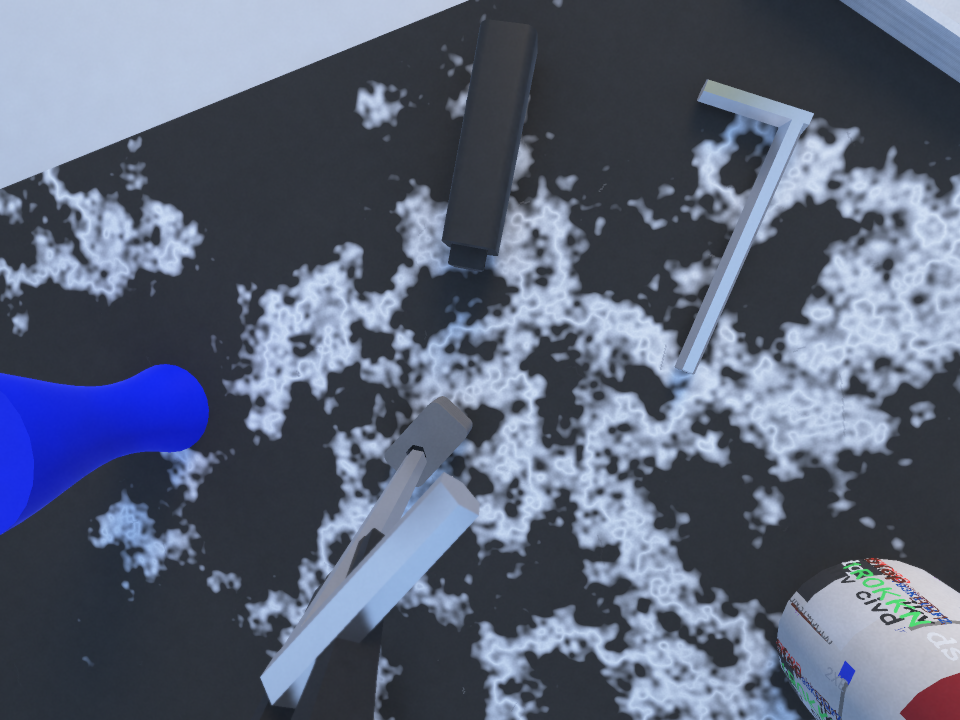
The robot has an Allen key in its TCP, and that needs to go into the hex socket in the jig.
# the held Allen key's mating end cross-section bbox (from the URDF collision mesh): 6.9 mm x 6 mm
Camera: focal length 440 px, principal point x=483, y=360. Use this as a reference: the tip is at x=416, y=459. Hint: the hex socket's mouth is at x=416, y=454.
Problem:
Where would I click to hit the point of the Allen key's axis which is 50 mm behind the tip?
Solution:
x=375, y=533
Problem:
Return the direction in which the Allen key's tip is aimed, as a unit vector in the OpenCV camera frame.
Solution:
[0.02, -0.08, 1.00]
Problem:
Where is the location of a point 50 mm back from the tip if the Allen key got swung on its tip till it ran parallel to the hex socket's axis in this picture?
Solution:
x=349, y=533
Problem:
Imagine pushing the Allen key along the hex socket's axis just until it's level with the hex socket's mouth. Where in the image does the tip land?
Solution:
x=424, y=450
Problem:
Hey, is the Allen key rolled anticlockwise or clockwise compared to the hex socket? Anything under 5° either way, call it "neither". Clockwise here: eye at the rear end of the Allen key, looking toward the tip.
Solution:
neither
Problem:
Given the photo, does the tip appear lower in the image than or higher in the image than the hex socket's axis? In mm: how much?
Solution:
Higher, 1.5 mm
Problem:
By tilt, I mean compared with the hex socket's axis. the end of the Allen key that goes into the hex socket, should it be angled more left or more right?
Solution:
right
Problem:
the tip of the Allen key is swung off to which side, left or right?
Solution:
left
